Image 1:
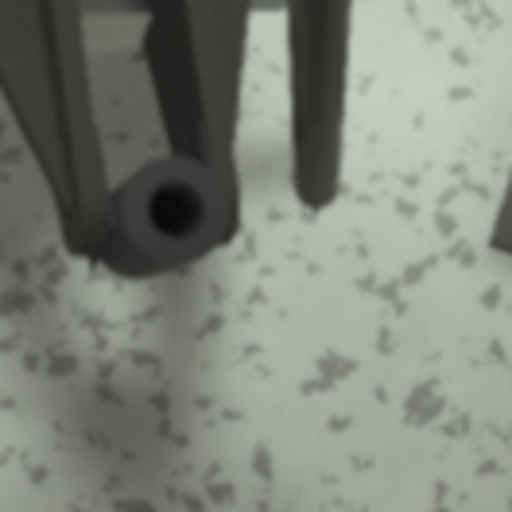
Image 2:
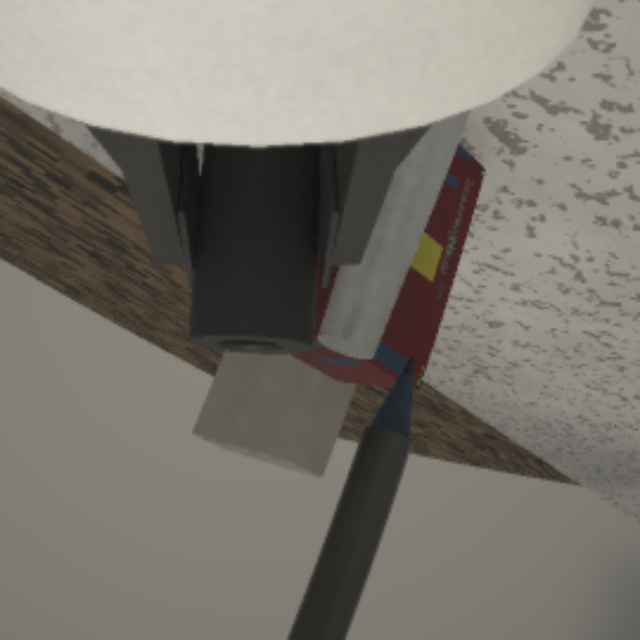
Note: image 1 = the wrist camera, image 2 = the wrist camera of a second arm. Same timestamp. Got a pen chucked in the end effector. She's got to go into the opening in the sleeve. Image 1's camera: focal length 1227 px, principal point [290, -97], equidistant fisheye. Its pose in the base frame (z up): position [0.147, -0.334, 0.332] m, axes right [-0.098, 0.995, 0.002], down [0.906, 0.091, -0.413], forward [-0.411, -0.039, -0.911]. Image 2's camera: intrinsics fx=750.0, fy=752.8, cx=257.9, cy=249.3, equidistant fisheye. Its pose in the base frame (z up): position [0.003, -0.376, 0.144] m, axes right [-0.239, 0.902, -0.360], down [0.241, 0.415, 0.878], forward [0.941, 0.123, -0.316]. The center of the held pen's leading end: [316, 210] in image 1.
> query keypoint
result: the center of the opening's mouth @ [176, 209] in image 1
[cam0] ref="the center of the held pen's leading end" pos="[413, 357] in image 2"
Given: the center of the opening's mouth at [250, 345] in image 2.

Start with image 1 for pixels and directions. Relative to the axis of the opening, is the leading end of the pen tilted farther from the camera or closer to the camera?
farther
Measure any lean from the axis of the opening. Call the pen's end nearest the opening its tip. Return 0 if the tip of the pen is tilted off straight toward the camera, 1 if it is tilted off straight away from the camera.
1
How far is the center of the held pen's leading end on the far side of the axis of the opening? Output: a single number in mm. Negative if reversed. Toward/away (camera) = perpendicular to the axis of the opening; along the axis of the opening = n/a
23.2
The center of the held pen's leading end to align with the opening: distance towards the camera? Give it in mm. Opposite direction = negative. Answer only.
23.2
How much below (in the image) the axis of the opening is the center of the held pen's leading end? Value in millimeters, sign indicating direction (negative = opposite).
10.5
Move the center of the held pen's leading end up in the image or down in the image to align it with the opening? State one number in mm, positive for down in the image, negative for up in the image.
-10.5
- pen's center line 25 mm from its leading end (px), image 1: [316, 165]
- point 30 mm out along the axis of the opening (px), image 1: [222, 183]
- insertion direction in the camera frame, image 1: [-0.32, 0.36, 0.88]
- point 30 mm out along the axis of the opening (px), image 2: [238, 544]
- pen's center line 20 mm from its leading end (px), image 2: [374, 477]
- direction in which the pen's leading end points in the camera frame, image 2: [0.35, -0.83, 0.43]
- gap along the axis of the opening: 0.3 mm
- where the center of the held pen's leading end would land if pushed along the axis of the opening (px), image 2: [413, 355]
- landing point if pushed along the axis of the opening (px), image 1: [315, 211]
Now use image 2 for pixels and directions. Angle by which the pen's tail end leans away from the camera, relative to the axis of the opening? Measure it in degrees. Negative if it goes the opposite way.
-14
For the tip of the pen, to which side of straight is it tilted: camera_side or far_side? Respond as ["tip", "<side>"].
["tip", "far_side"]
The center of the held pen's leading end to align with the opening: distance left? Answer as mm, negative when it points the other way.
25.0
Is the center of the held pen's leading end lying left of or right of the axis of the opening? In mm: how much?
25.0 mm right
